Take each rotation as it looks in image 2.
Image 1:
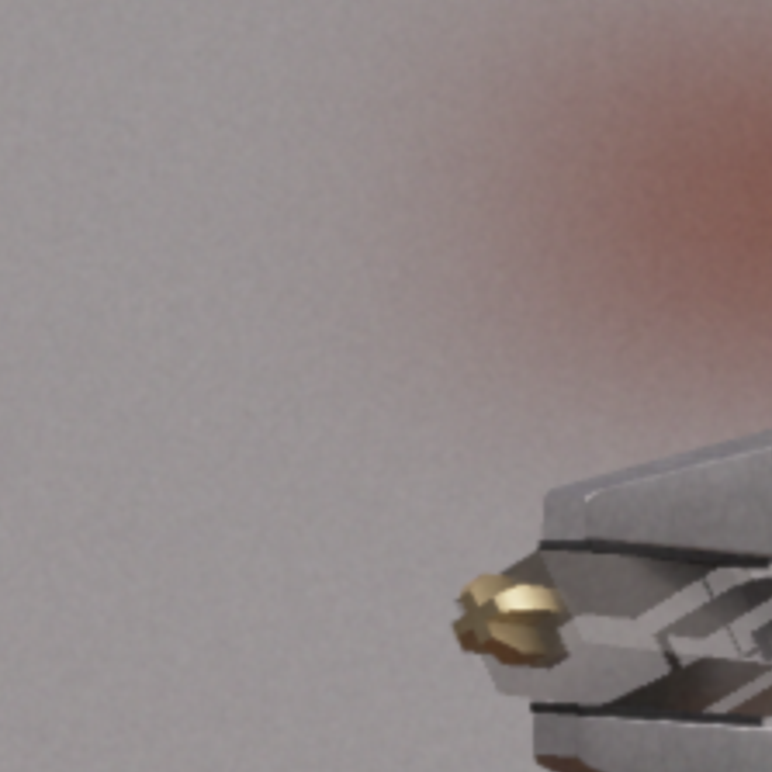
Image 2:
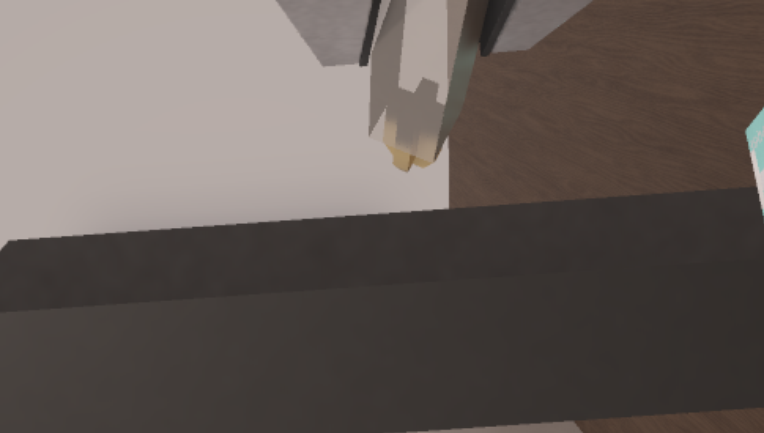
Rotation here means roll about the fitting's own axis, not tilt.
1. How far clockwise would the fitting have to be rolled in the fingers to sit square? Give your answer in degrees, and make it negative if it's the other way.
-31

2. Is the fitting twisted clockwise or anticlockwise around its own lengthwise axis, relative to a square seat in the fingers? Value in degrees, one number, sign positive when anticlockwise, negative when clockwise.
-31

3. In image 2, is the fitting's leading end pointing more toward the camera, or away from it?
Away
